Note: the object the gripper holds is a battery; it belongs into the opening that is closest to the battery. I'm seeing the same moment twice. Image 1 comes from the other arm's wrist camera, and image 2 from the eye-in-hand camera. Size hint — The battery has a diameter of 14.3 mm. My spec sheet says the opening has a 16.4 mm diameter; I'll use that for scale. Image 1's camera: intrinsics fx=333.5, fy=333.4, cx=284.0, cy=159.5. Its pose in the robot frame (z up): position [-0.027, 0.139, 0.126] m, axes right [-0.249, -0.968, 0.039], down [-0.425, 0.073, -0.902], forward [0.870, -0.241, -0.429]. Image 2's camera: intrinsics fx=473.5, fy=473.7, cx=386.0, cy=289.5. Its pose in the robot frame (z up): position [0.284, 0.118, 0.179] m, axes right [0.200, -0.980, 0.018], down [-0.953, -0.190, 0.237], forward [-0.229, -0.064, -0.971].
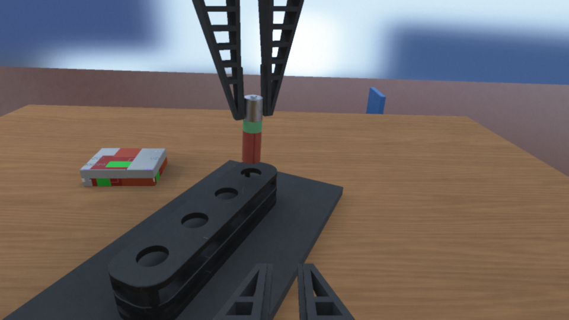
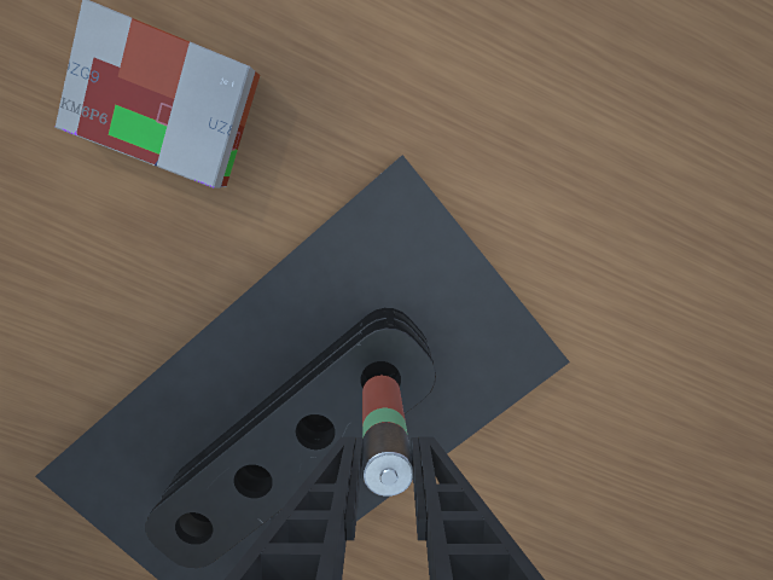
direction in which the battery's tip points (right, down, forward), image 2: [-0.05, -0.25, 0.97]
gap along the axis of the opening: 10.9 mm
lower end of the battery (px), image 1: (251, 160)
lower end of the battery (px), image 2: (381, 392)
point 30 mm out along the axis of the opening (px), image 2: (381, 417)
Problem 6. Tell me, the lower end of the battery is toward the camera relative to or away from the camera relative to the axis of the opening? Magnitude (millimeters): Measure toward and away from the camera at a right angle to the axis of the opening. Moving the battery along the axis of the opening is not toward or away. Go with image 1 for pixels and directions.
away, 0.1 mm
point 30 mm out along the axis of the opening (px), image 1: (250, 137)
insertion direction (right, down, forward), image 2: [-0.02, -0.24, 0.97]
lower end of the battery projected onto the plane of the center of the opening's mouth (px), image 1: (251, 172)
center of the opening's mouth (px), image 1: (251, 172)
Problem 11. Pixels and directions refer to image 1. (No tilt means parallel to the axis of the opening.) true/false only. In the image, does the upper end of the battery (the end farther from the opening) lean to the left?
false
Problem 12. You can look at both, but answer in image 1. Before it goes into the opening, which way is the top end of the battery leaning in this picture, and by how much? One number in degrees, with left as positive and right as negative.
-2°
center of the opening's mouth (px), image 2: (380, 380)
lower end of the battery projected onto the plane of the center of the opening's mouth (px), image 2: (381, 380)
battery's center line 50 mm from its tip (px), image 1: (253, 97)
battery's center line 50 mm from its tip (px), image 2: (388, 475)
